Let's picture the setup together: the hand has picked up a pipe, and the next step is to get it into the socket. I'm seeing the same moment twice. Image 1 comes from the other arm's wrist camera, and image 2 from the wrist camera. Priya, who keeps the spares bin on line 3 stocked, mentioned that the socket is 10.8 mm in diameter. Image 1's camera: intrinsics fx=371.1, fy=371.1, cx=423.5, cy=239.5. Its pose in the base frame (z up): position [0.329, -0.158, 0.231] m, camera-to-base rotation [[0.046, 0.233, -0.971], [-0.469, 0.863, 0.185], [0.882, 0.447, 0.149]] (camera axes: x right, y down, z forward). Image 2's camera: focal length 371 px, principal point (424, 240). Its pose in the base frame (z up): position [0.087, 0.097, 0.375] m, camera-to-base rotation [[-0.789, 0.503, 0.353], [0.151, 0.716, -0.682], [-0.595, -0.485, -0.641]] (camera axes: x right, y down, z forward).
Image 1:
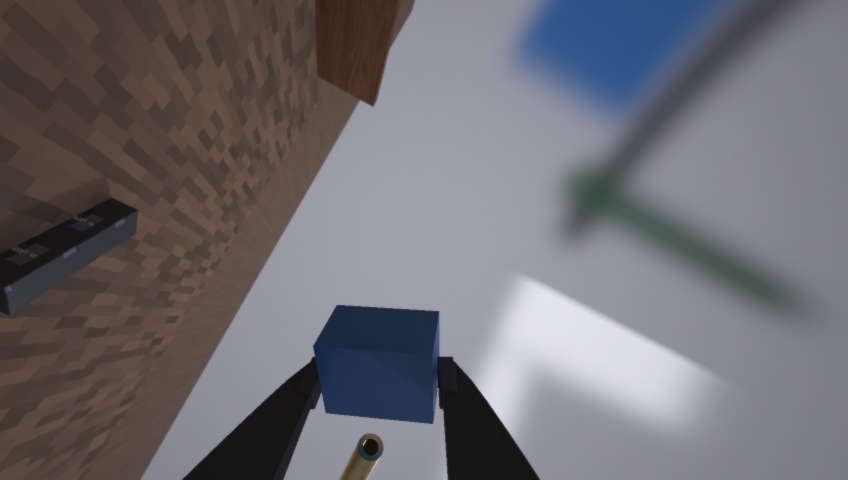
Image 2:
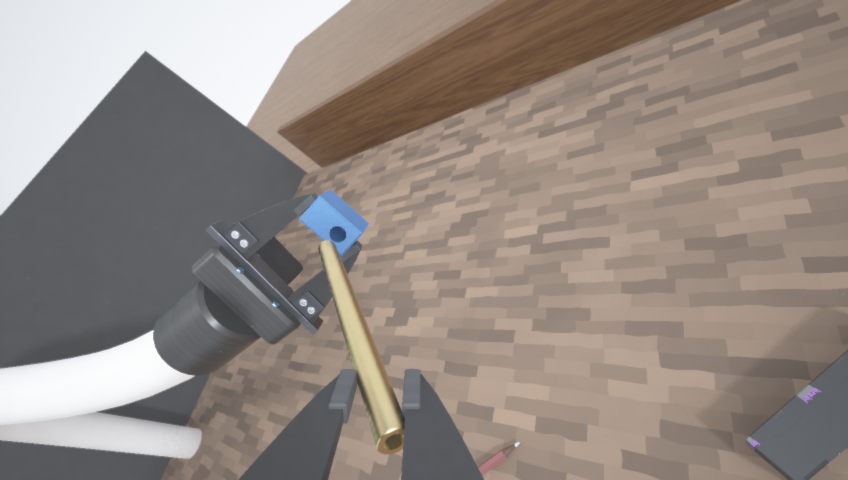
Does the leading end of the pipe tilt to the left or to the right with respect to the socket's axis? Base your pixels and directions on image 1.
right
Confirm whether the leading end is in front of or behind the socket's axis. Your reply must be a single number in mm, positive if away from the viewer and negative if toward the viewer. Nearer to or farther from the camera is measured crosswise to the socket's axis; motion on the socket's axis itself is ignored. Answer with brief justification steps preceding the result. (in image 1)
Image 1: leading end at (370, 446), socket at (367, 395)
Image 2: leading end at (327, 248), socket at (337, 234)
Let g be the gap along the axis, d the offset away from image 1's camera, and s the offset to the right in image 1
s ≈ -1.0 mm
In image 1 it looks 18.2 mm out along the axis: 0.68 g - 0.74 d = 18.2
In image 2 it looks 9.9 mm out along the axis: 0.33 g - 0.87 d - 0.36 s = 9.9
Solving: g = 25.3 mm, d = -1.4 mm
So: -1.4
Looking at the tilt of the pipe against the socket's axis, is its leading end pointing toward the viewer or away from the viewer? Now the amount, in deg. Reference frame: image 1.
toward, 16°
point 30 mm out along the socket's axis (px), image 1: (373, 451)
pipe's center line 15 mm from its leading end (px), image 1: (361, 463)
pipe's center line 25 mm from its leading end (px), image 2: (334, 268)
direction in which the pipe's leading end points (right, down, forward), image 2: [-0.36, -0.39, 0.84]
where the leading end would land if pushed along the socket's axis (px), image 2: (337, 236)
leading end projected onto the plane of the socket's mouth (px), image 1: (364, 398)
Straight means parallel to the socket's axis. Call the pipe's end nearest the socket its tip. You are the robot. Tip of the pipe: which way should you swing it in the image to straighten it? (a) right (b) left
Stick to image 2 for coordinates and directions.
a
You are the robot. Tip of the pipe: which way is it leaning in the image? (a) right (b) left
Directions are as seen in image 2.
b
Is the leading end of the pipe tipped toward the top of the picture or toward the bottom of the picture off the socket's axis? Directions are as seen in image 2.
up
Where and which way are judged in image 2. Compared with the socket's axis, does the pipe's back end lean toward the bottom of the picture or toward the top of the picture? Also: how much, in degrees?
down, 9°
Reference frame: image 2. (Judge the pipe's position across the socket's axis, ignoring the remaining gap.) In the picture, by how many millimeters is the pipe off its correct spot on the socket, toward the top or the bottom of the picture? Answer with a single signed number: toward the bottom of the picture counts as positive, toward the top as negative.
+1.4 mm
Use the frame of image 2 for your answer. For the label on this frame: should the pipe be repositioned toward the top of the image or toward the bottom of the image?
Top
